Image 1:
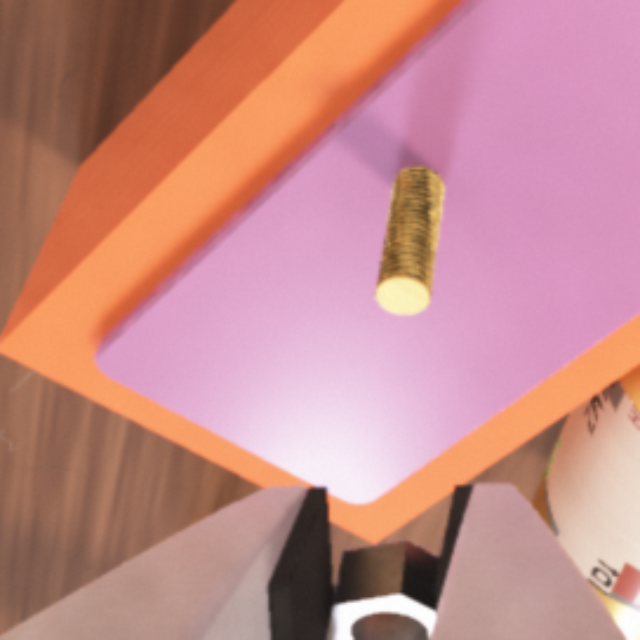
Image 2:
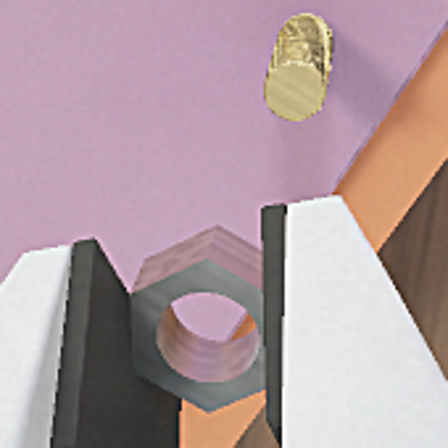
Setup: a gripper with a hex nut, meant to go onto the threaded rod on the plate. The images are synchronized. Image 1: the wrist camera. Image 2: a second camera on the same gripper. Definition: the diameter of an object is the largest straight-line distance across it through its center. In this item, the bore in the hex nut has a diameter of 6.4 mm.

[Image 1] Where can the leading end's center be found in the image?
(396, 575)

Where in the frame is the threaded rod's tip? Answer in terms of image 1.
(402, 296)

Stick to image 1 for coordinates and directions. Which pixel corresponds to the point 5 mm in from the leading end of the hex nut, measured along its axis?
(389, 631)

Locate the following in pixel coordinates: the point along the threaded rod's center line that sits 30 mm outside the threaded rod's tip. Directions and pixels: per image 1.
(365, 552)

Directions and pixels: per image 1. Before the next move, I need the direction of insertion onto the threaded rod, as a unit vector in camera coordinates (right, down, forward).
[0.01, -0.60, 0.80]

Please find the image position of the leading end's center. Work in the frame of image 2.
(218, 298)

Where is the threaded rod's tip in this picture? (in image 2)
(294, 92)

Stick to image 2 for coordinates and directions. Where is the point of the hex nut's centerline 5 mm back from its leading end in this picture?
(207, 337)

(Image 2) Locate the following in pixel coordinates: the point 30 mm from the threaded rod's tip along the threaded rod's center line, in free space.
(263, 230)

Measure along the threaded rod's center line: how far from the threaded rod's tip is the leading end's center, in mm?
33.8 mm

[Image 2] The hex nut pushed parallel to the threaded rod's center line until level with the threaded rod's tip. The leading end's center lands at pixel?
(265, 125)

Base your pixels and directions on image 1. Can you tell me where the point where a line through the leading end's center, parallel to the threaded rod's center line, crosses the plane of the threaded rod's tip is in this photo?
(432, 279)

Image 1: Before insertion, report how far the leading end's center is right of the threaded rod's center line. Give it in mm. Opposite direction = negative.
+2.8

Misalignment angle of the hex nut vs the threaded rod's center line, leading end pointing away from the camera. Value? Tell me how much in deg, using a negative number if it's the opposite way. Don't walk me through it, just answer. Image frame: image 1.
0

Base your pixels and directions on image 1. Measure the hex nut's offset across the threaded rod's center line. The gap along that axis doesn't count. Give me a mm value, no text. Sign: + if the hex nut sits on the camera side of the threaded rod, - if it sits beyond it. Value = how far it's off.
3.2

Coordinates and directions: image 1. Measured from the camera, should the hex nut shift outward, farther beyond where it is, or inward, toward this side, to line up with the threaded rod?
Outward

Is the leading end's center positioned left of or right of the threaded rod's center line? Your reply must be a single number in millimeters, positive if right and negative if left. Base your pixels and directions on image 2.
-1.9

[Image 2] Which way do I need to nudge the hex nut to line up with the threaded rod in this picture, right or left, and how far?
Right, 1.9 mm

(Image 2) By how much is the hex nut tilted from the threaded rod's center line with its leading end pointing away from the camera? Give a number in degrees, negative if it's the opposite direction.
0

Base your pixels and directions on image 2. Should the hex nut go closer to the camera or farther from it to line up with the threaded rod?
Closer

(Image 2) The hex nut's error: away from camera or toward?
Away from the camera.
